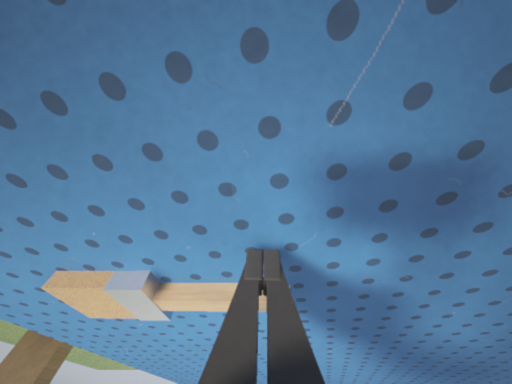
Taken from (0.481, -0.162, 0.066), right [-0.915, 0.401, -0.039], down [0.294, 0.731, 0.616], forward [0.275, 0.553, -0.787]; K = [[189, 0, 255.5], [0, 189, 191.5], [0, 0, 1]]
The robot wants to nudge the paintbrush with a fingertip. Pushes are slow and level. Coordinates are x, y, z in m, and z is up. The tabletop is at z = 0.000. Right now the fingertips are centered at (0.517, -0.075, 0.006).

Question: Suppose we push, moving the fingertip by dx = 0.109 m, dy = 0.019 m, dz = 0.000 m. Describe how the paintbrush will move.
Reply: It slides along with almost no turn.
